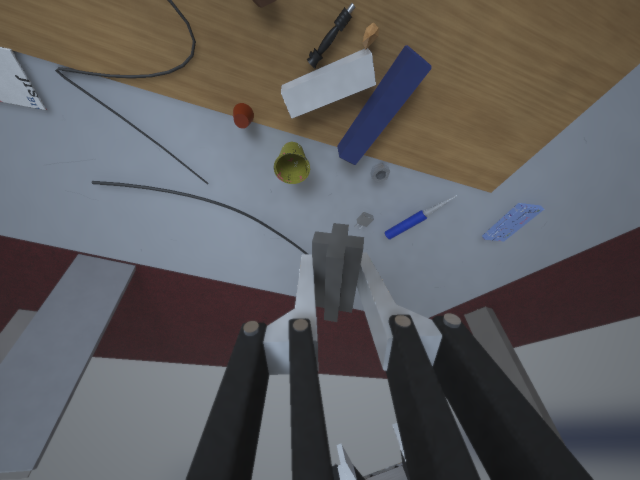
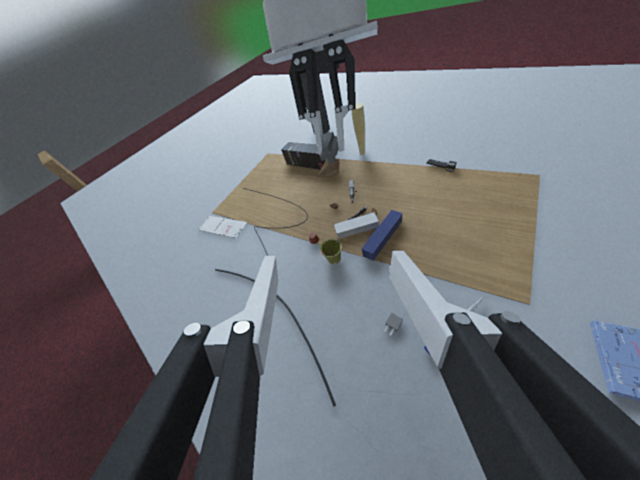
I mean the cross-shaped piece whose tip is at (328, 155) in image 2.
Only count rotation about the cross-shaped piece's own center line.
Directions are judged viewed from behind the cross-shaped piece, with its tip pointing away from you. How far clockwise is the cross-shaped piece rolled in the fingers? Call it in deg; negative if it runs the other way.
+14

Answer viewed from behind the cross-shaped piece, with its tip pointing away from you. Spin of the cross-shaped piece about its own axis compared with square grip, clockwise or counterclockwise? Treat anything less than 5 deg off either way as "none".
Clockwise
